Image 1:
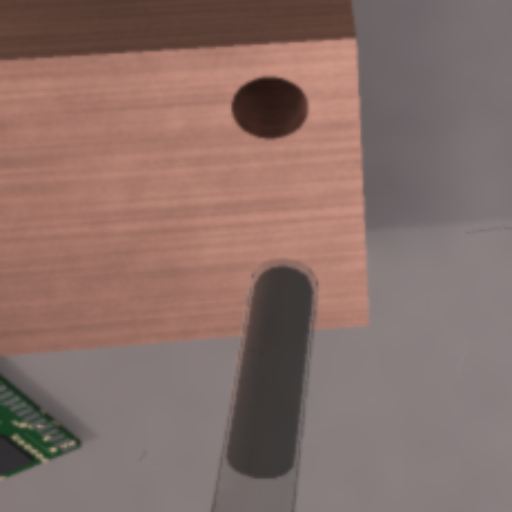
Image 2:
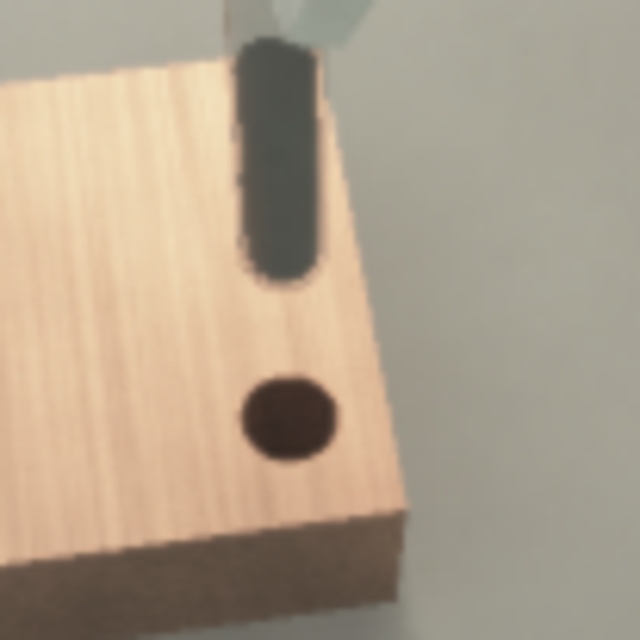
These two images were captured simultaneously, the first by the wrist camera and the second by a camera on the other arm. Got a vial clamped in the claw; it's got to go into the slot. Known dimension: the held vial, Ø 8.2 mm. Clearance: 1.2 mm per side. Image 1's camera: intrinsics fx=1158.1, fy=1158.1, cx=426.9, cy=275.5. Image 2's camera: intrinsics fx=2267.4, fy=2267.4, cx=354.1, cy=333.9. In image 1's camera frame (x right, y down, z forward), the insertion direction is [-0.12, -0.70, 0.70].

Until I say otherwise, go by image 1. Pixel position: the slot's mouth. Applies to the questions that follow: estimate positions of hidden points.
x=270, y=108
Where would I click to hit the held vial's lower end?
x=285, y=280
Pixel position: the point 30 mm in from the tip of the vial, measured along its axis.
x=255, y=493
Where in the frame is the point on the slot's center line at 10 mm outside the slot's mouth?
x=272, y=154
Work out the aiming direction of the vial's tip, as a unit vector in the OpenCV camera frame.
[0.01, -0.71, 0.71]
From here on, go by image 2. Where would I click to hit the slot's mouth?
x=289, y=418
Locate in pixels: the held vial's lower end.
x=282, y=261
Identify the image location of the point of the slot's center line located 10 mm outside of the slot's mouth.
x=290, y=372
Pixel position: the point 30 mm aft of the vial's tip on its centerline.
x=274, y=29
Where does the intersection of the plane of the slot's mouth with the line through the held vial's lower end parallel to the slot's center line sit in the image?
x=282, y=427
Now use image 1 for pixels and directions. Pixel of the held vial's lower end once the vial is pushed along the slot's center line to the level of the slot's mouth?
x=277, y=113
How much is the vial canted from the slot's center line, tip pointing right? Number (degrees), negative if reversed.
7
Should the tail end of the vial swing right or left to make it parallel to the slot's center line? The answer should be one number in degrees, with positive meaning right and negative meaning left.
7
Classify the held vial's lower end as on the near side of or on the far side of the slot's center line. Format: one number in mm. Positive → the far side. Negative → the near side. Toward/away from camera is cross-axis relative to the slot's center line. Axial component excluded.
0.9
